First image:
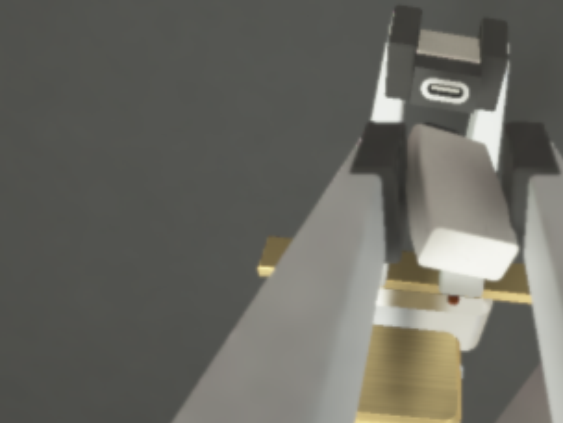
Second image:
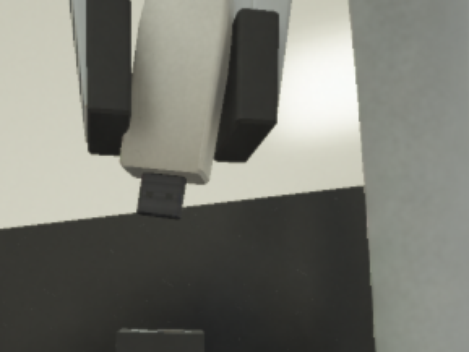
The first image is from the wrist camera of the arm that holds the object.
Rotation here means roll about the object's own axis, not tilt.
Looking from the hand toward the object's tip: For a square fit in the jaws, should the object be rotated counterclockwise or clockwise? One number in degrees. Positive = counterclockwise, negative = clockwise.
23.2
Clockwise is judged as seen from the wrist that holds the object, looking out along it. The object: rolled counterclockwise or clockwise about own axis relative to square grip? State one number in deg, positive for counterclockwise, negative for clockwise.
-23.2
